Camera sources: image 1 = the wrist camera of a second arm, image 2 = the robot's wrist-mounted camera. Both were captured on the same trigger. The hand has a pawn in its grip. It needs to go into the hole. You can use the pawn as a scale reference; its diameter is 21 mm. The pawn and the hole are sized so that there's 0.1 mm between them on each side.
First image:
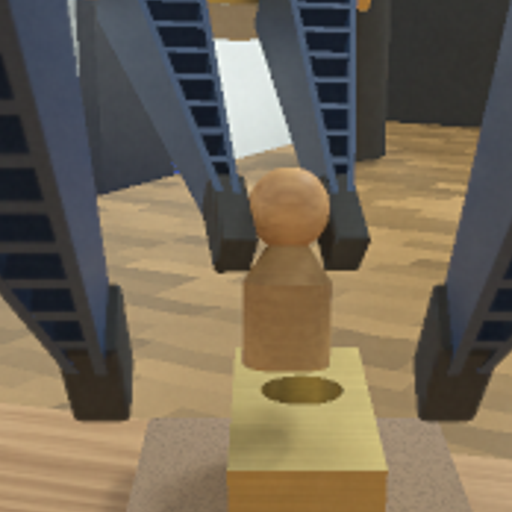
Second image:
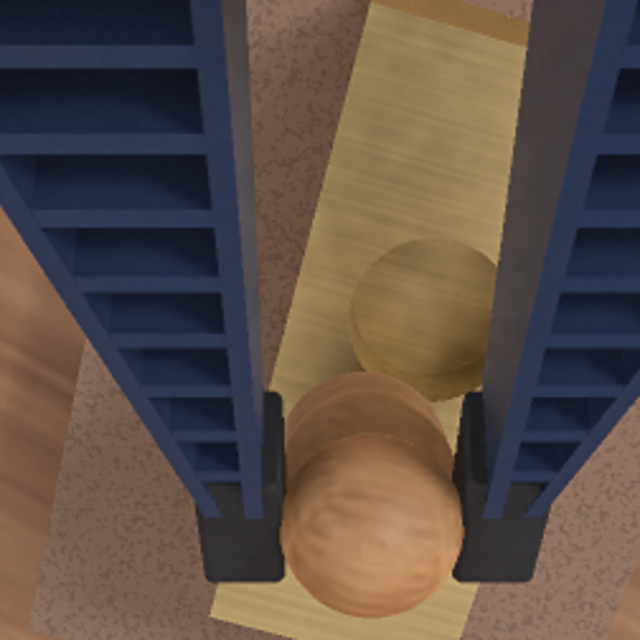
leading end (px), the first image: (285, 365)
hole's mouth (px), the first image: (302, 389)
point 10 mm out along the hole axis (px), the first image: (302, 352)
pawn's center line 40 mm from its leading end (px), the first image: (288, 192)
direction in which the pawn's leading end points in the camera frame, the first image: [-0.01, 0.97, 0.26]
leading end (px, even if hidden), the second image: (362, 455)
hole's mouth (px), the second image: (432, 321)
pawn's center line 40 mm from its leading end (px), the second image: (372, 535)
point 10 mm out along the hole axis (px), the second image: (432, 345)
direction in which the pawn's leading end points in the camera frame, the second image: [0.00, -0.32, 0.95]
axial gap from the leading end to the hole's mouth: 12.0 mm
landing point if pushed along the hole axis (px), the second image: (364, 423)
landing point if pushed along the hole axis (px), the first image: (285, 412)
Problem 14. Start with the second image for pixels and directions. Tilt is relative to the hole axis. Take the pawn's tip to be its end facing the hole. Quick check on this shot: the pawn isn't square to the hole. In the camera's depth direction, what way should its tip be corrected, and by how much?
Toward the camera, 10°
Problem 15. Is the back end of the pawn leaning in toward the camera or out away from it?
toward
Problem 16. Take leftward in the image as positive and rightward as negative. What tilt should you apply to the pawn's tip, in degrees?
-3°
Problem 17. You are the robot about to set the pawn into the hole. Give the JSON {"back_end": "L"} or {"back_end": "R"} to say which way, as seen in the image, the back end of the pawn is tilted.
{"back_end": "R"}
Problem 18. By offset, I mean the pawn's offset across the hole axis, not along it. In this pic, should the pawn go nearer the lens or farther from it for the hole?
Nearer
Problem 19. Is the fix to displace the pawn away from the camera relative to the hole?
No
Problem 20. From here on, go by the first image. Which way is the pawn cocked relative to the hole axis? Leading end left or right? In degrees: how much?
0°
